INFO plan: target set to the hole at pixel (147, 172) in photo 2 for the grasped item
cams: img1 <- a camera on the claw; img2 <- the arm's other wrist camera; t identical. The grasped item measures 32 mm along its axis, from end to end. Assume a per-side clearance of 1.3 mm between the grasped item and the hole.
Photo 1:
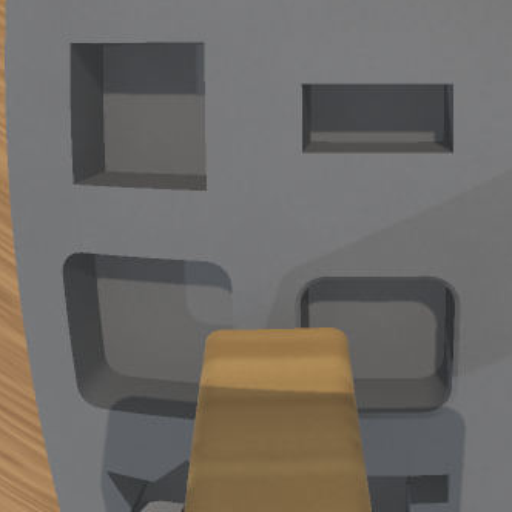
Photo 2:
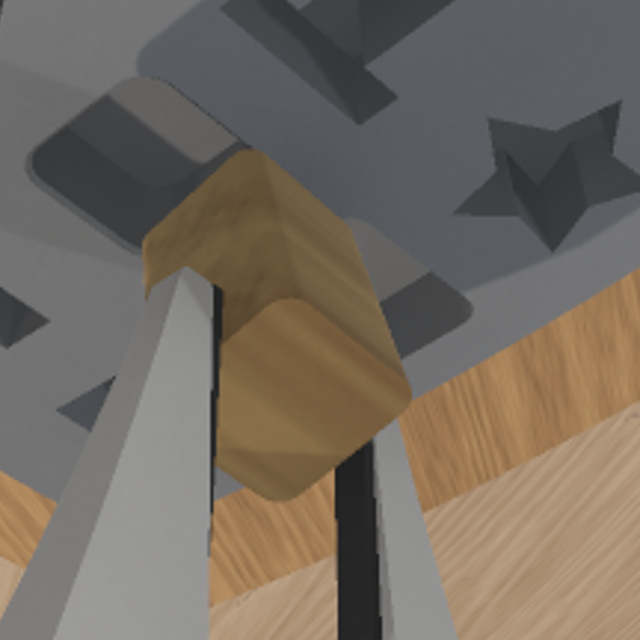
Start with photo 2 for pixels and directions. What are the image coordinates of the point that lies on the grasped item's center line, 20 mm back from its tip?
(268, 336)

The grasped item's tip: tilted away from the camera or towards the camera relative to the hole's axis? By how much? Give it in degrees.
16.7° away

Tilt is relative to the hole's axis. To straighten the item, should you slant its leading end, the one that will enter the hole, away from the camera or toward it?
toward

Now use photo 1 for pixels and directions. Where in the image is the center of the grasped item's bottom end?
(279, 380)

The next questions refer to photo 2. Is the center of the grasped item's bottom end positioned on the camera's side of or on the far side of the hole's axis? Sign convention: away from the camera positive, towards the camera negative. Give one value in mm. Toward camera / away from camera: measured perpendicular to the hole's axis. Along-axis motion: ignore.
6.7

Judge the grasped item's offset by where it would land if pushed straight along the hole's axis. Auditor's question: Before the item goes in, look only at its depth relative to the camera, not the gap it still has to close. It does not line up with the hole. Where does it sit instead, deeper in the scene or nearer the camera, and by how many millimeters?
Deeper in the scene, 6.7 mm

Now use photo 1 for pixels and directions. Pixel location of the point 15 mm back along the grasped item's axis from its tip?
(280, 461)

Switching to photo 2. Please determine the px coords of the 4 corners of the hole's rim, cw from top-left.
(16, 166), (144, 69), (281, 176), (151, 263)

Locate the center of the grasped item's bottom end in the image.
(248, 243)

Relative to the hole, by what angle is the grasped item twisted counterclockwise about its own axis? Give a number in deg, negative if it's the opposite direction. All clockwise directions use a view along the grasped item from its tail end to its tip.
0.0

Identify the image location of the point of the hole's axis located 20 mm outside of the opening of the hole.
(132, 301)

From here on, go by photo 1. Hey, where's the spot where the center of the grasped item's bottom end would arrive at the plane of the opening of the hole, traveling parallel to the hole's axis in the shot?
(283, 368)

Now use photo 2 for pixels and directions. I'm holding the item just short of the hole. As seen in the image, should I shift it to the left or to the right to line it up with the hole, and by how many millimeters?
To the left, 12.1 mm

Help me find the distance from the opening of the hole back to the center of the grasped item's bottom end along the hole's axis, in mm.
3.7

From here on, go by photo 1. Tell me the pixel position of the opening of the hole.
(377, 351)

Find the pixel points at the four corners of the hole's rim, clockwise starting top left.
(298, 280), (456, 280), (451, 413), (303, 414)

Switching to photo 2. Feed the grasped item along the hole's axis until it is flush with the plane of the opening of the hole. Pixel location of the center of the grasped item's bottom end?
(248, 221)

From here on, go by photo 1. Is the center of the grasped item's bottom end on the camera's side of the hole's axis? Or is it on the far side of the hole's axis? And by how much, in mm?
5.0 mm to the far side

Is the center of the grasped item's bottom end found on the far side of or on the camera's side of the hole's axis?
far side

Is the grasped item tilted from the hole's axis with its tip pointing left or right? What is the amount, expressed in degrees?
8.9° left
